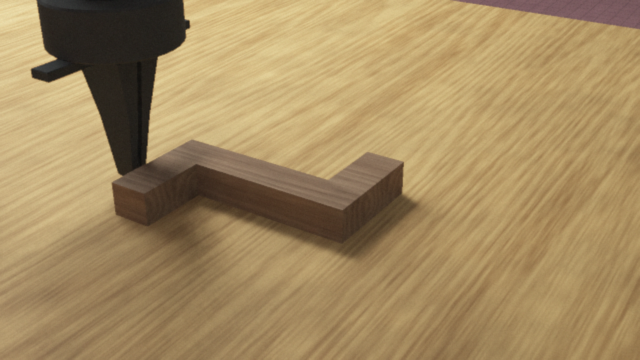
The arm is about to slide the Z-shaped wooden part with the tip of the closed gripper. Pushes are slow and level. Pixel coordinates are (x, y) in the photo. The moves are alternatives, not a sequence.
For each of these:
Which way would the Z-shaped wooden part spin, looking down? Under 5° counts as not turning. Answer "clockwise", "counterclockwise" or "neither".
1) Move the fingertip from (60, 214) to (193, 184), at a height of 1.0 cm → clockwise
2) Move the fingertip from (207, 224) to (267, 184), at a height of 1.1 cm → neither
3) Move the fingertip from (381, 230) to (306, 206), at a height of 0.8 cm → neither
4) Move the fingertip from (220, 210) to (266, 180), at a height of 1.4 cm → neither
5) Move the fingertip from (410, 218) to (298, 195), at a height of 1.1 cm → neither
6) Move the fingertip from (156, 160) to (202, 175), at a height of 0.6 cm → neither
